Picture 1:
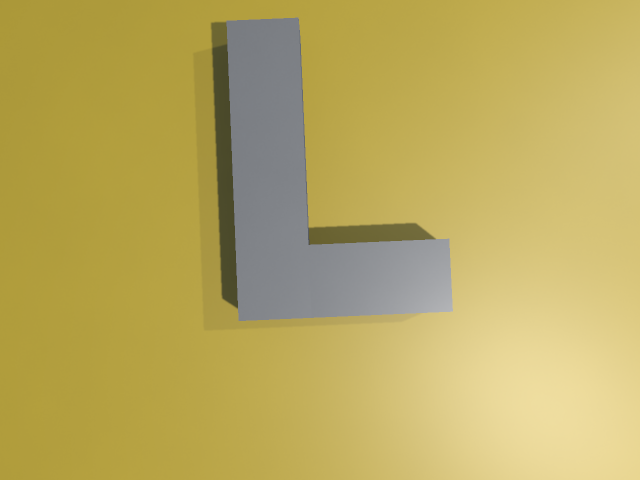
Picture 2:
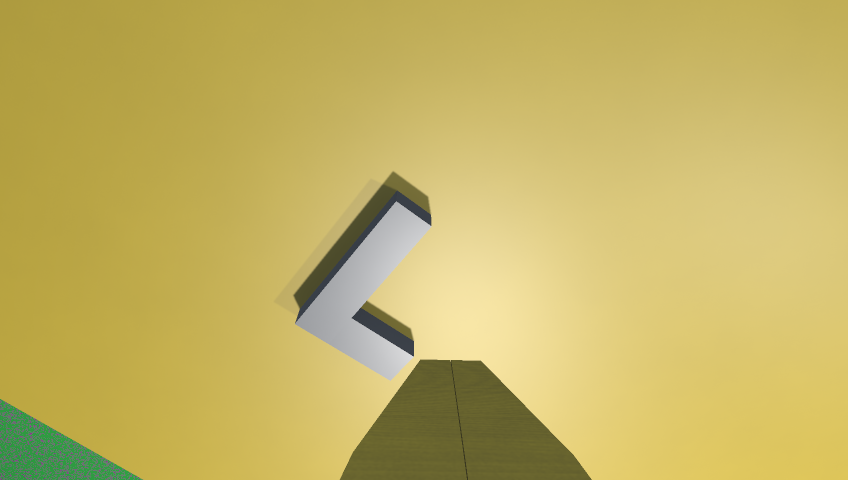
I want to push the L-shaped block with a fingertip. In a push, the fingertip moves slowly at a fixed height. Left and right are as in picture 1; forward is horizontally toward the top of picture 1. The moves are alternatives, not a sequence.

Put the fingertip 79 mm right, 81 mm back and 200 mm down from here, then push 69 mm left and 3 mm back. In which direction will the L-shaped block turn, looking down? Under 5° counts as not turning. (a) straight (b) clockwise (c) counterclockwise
c

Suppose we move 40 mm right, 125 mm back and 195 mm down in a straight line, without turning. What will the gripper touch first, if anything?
The L-shaped block

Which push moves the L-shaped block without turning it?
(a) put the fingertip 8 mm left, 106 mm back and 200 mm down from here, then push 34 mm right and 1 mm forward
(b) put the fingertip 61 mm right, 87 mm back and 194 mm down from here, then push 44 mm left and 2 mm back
(a)

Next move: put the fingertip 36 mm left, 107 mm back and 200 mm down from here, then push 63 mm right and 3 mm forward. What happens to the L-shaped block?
It slides along with almost no turn.

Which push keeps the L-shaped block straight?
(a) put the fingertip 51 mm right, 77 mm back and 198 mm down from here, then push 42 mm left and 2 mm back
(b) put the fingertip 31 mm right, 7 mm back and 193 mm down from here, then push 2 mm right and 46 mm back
(b)

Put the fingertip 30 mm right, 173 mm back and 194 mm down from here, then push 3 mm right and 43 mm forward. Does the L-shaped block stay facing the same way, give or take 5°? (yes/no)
yes

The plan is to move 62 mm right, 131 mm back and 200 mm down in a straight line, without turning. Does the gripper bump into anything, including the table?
Yes

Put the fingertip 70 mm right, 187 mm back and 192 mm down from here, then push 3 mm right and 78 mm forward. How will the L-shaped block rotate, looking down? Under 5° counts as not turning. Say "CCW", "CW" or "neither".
CCW

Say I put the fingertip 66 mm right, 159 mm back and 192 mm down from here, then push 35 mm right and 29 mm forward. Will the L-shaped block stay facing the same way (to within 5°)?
No
